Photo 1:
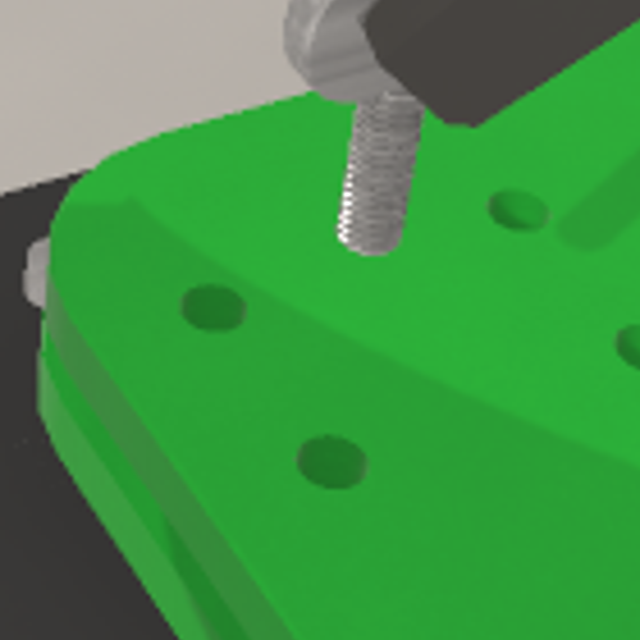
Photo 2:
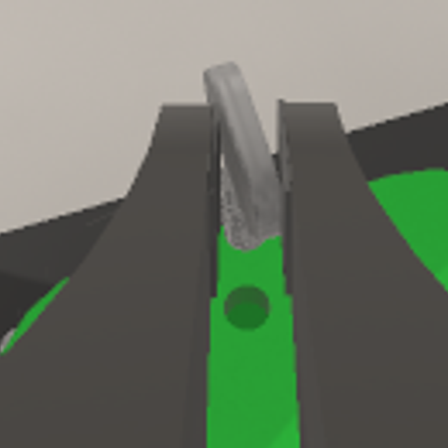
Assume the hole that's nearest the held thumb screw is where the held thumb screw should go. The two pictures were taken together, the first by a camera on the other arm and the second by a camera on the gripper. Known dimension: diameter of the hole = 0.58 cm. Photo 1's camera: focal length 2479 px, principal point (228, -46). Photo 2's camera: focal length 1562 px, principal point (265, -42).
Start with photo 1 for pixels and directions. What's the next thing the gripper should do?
It's lined up and straight, so push it straight in.

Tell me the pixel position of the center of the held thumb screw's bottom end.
(368, 235)

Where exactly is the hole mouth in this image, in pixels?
(332, 462)

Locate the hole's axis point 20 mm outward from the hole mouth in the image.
(365, 275)

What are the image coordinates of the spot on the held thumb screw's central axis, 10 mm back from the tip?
(386, 129)

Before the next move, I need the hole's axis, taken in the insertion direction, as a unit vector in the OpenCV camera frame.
[-0.10, 0.82, 0.57]

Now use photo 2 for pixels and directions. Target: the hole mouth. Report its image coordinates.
(247, 307)

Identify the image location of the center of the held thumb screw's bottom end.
(245, 230)

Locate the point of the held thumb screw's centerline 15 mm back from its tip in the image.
(244, 174)

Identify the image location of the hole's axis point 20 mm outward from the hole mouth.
(245, 247)

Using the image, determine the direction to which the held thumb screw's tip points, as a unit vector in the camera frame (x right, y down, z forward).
[0.00, 0.53, 0.84]

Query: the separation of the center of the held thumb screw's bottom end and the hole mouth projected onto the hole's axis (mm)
24.0 mm

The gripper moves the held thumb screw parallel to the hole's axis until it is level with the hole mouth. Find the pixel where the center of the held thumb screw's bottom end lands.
(247, 304)

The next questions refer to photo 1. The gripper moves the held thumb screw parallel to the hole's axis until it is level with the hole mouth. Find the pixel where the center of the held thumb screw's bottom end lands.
(327, 462)
